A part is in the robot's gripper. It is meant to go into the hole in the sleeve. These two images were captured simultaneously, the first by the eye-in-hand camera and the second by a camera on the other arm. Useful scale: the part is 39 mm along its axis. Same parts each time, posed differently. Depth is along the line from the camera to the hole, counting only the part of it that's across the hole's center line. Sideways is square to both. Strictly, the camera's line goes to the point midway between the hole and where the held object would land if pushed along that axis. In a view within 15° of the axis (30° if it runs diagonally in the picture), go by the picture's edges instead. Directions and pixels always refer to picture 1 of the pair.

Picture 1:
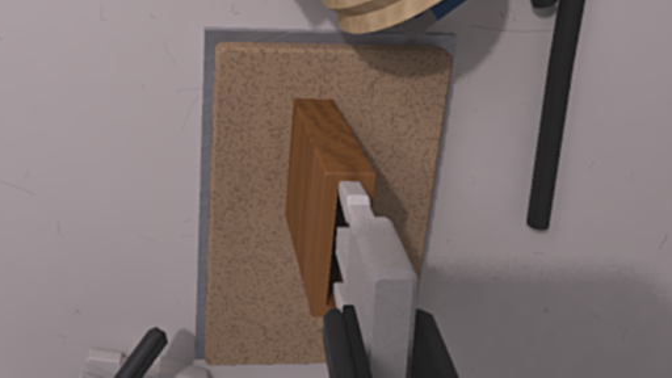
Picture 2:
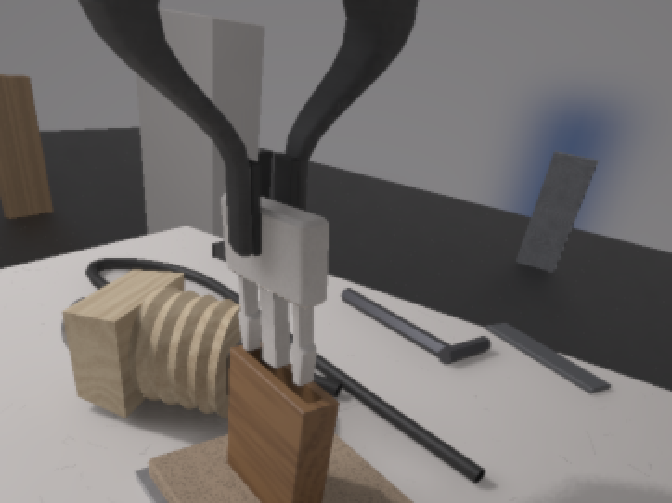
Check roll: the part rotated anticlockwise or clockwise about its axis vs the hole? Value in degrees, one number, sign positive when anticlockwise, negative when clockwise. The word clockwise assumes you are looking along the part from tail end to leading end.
2
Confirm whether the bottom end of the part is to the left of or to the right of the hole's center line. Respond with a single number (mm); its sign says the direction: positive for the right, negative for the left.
1
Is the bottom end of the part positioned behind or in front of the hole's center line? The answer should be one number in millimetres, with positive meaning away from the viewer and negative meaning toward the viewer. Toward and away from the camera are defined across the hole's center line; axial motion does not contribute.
-3
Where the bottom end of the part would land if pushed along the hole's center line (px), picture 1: (345,235)

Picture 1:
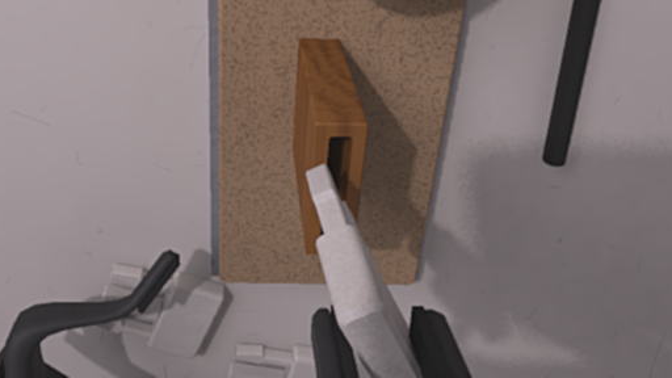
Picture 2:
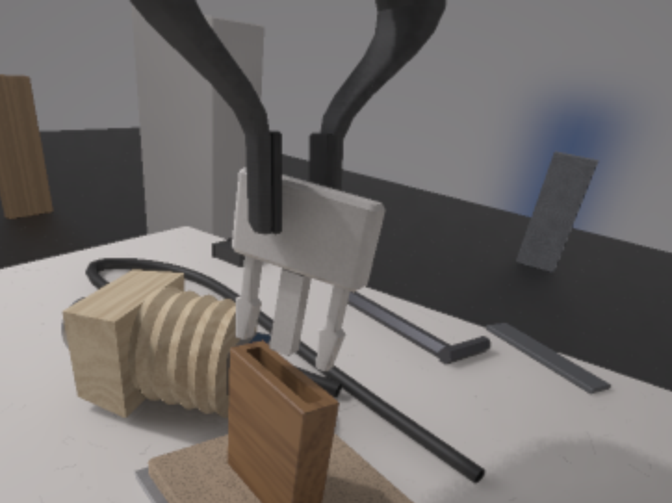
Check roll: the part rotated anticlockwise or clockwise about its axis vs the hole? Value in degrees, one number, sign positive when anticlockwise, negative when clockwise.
27
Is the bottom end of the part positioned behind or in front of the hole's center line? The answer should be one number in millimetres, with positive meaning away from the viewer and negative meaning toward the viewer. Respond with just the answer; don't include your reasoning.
0
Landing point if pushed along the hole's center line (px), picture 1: (335,193)

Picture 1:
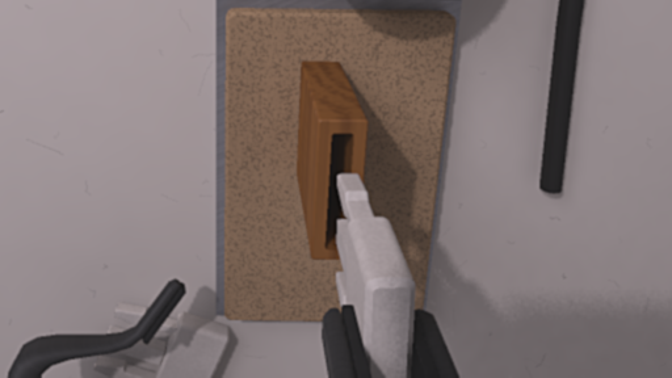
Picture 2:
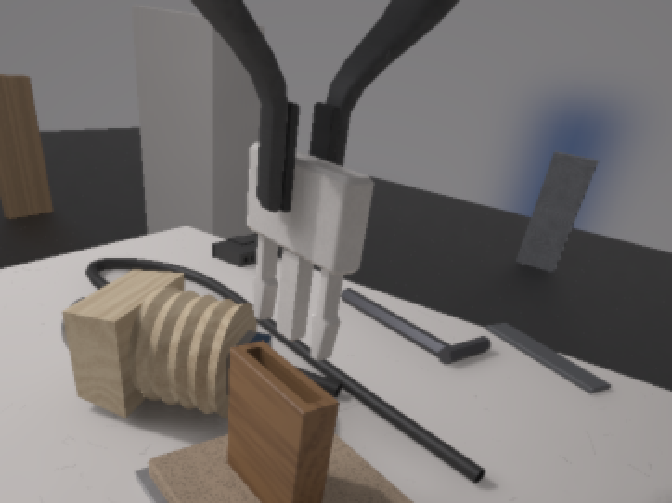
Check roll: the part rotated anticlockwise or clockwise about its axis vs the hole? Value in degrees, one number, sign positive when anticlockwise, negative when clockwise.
3
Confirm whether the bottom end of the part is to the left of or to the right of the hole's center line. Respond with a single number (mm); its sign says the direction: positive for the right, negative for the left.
-1
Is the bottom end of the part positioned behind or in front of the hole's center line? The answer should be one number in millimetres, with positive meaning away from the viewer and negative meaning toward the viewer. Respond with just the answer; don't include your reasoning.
2
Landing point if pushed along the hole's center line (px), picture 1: (338,201)

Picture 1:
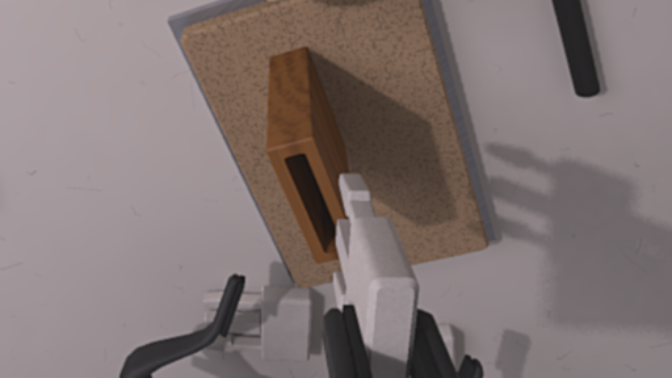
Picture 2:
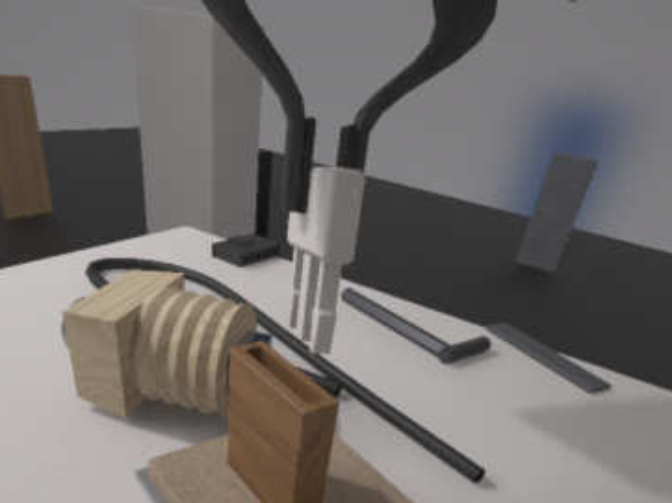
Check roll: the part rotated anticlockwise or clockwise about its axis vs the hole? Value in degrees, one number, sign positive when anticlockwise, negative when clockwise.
-21
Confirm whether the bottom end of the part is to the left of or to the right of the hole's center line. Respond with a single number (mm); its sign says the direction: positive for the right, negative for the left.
6
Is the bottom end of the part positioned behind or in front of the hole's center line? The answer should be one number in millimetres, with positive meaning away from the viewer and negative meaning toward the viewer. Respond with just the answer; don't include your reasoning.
-1
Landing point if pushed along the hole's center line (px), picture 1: (343,200)

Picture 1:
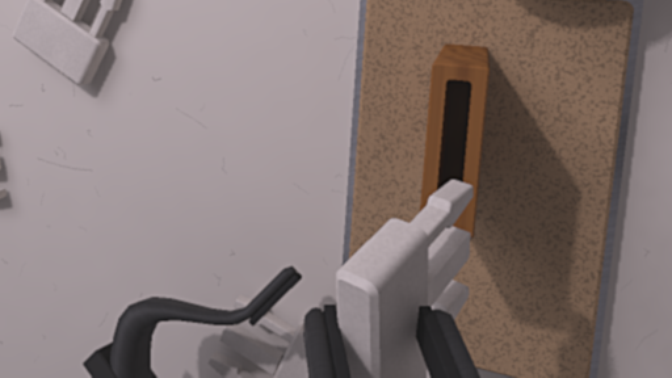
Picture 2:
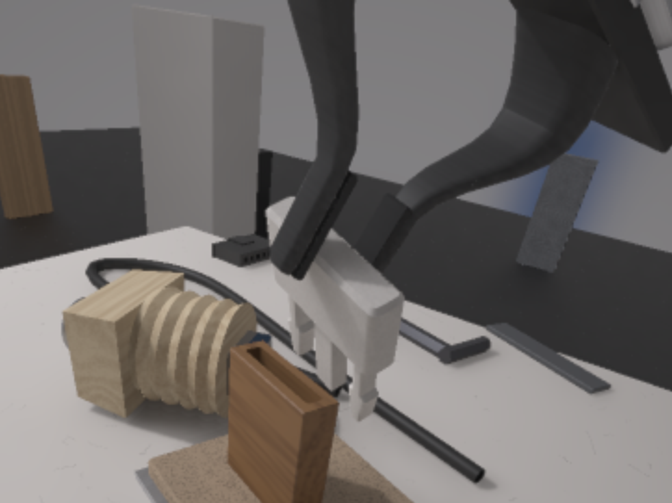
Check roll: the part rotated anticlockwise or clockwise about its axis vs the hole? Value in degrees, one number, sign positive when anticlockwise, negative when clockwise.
0
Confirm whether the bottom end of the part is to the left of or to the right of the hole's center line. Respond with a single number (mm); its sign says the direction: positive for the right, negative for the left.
4
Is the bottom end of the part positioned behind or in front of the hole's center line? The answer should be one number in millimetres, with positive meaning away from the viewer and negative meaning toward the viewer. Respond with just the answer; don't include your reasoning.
16
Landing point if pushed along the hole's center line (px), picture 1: (461,228)
